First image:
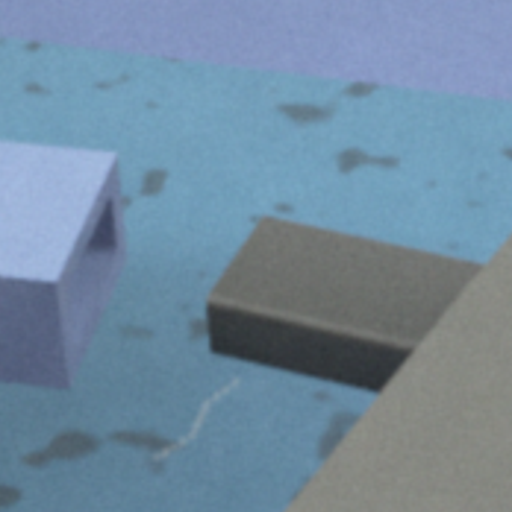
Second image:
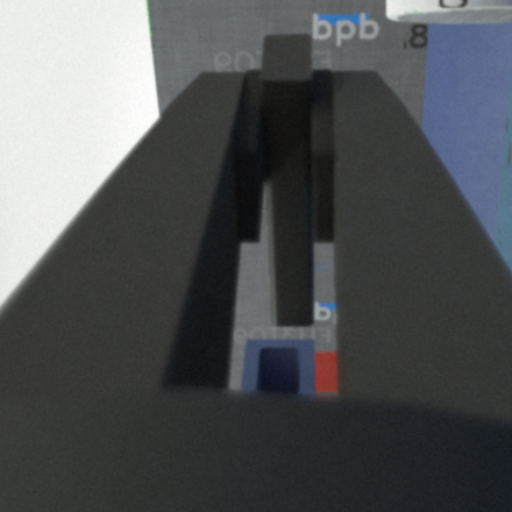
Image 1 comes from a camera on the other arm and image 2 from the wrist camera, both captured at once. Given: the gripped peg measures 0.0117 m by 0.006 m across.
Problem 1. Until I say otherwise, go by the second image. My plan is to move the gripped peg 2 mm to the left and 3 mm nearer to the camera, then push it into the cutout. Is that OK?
No. Swing the gripped peg's tail end 10.1 deg further from the camera, pivoting on its tip. Then make that move, and push it straight in.

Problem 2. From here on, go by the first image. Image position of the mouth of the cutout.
(93,269)

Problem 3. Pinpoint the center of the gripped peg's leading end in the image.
(238,283)

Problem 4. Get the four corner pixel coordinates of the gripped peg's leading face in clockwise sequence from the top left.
(266,210), (270,269), (210,358), (205,298)

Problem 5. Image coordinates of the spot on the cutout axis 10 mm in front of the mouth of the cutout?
(219,283)

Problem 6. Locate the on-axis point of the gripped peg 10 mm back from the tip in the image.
(358,311)

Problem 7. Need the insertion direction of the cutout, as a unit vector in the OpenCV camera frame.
[-0.97, -0.09, 0.21]

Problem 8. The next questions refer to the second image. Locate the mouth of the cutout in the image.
(278,371)

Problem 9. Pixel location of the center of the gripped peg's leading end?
(293,298)

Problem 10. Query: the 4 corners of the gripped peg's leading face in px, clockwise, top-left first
(274,272), (314,271), (314,326), (271,327)

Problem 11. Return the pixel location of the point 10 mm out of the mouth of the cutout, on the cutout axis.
(277,313)

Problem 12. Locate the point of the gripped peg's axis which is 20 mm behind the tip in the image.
(290,186)

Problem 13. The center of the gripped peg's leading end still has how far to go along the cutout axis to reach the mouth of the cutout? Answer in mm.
11 mm

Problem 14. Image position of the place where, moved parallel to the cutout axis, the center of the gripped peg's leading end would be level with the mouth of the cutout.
(294,359)

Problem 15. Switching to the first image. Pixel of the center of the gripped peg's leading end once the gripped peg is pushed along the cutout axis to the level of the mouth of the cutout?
(106,269)

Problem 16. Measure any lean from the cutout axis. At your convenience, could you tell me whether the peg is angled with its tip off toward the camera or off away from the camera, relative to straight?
Away
